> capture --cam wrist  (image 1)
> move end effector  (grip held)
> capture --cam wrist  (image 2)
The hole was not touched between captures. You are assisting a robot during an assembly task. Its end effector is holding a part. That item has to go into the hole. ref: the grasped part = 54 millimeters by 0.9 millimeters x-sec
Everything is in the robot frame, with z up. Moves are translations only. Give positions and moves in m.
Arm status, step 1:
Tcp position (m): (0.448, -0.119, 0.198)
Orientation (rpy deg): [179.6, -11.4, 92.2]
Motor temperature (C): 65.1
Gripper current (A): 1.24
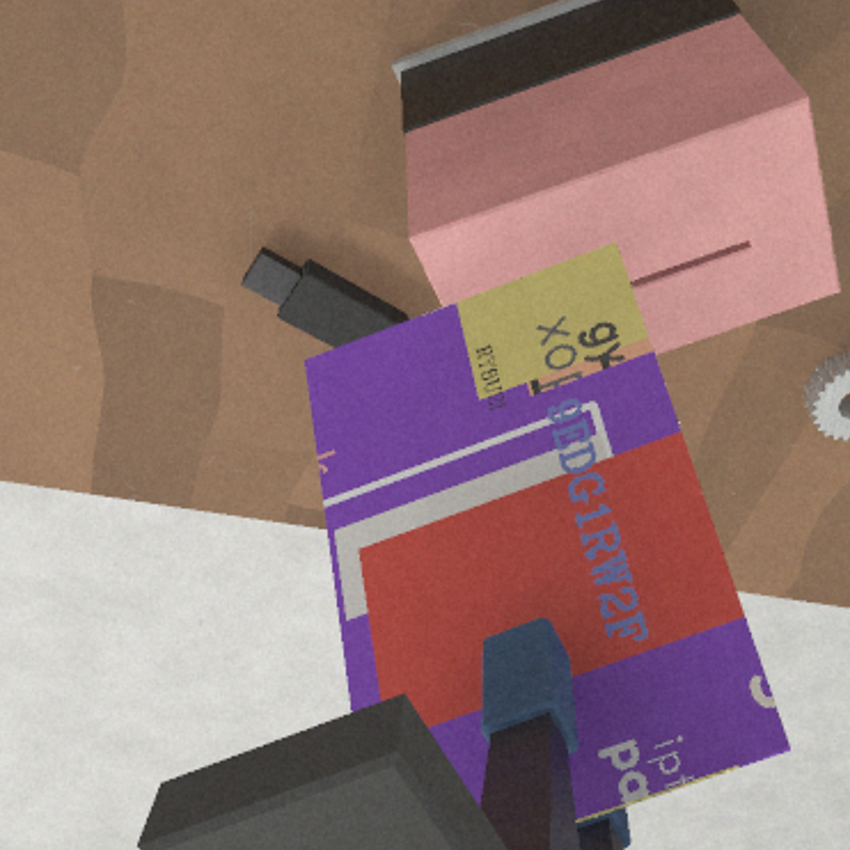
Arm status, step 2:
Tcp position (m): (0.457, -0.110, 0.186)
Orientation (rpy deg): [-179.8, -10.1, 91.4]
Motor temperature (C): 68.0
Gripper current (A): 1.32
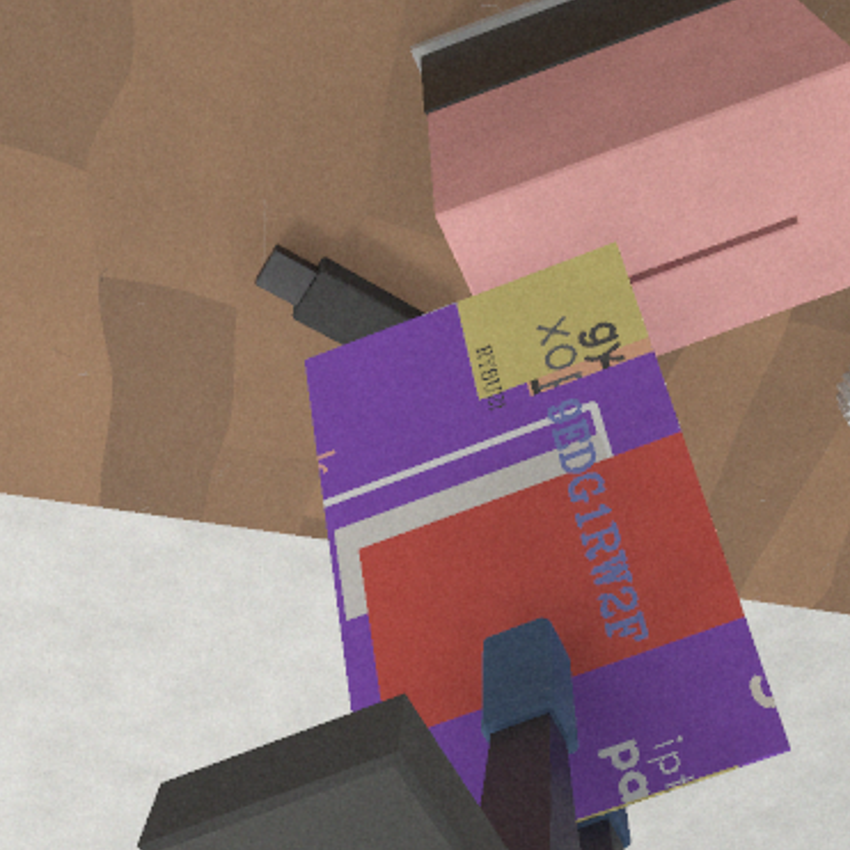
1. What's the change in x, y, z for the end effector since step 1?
(0.009, 0.009, -0.012)
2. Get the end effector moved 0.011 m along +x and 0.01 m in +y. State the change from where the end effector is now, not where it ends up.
(0.011, 0.010, 0.000)
